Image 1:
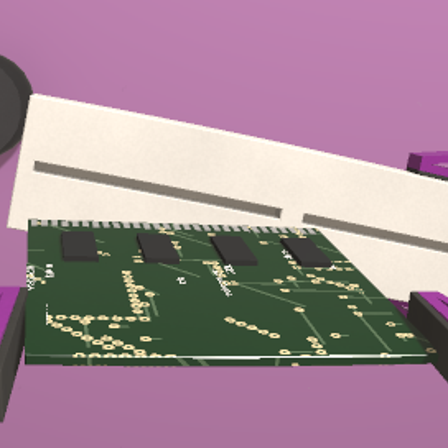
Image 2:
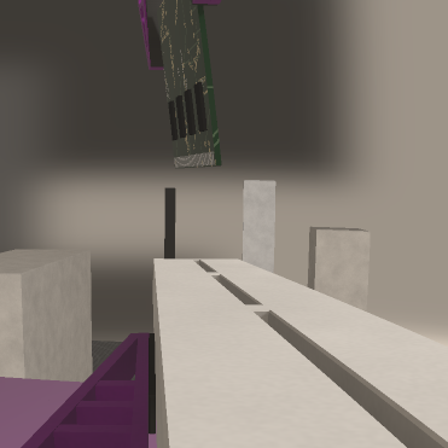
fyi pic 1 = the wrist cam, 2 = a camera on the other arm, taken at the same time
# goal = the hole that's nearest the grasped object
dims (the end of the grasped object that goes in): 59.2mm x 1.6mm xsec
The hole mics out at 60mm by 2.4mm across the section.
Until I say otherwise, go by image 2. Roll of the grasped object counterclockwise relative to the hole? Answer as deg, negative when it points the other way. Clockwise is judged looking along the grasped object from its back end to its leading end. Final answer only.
8
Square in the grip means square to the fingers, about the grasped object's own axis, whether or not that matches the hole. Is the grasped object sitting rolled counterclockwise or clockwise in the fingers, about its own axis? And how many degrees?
clockwise, 3 degrees
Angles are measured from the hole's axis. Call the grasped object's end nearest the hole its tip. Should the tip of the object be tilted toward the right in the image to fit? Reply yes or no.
no
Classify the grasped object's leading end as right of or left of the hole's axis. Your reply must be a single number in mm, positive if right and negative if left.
-3
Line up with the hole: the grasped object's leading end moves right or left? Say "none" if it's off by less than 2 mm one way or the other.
right
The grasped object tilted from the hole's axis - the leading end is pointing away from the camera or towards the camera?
away
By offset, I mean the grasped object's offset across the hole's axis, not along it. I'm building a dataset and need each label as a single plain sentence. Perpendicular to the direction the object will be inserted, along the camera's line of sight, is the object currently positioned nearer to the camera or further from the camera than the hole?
It is positioned nearer to the camera.
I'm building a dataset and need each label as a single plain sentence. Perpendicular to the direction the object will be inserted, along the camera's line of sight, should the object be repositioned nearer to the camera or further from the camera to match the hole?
It should be repositioned further from the camera.
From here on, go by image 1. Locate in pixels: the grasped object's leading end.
[176, 227]
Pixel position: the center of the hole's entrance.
[159, 190]
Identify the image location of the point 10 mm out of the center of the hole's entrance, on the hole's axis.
[162, 196]
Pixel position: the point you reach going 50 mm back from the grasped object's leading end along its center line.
[232, 334]
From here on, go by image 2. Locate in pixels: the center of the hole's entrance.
[202, 264]
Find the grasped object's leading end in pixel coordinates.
[194, 167]
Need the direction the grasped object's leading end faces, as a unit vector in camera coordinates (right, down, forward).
[0.11, 0.97, 0.22]
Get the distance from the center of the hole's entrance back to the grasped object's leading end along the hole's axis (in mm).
31 mm
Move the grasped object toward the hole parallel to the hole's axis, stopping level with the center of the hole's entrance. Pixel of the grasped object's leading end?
[194, 265]
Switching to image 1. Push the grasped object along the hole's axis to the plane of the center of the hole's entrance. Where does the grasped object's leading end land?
[164, 203]
